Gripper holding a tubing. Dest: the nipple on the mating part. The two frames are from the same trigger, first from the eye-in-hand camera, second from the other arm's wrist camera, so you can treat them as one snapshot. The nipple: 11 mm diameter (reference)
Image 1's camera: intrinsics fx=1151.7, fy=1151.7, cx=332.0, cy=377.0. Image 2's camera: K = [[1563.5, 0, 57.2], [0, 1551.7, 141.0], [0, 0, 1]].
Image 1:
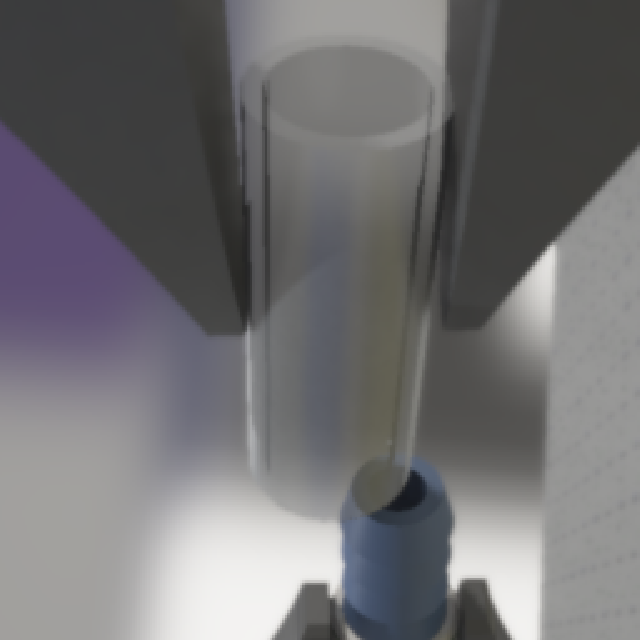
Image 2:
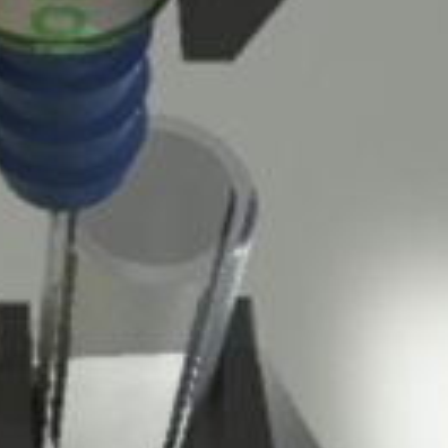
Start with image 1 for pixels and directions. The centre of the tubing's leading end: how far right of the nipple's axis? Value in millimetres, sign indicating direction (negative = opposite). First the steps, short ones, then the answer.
Leading end at (330, 459), nipple at (397, 488)
Gap along the axis ≈ 4.5 mm
Pushed straight on, it lands at (331, 491)
Its miss has a component of 66.3 px left
Scale that way ≈ 10.79 px/mm
Offset = 66.3 / 10.79 = 6.1 mm
=> -6.1

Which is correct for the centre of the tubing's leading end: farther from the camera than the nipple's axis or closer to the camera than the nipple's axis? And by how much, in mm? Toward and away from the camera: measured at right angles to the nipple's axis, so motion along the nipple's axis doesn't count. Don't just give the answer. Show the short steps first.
Image 1: leading end at (330, 459), nipple at (397, 488)
Image 2: leading end at (153, 195), nipple at (63, 158)
Let g be the gap along the axis, d the offset away from image 1's camera, and s the offset to the right in image 1
s ≈ -6.1 mm
In image 1 it looks 2.4 mm out along the axis: 0.63 g + 0.77 d + 0.04 s = 2.4
In image 2 it looks 2.7 mm out along the axis: 0.57 g - 0.82 d + 0.02 s = 2.7
Solving: g = 4.5 mm, d = -0.3 mm
=> closer, 0.3 mm

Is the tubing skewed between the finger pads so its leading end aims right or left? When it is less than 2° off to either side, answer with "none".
left

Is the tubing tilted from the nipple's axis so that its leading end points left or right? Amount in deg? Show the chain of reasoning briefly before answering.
Leading end at (330, 459)
30 mm back along its center line: (343, 184)
If it were straight, that would be at (319, 185)
The difference has a component of 24.8 px right
At about 14.01 px/mm, that's 24.8 / 14.01 = 1.8 mm
Its back end leans asin(1.8 / 30) = 3° that way, so its leading end points left
=> left, 3°

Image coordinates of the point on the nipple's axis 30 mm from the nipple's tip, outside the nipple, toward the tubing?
(403, 232)

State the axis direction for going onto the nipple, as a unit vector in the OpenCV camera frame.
[0.03, 0.70, 0.71]

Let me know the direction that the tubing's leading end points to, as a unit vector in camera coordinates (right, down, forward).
[-0.03, 0.70, 0.71]

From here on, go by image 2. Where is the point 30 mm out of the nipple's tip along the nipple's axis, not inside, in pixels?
(67, 363)

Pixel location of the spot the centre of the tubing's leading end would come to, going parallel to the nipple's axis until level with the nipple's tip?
(156, 158)
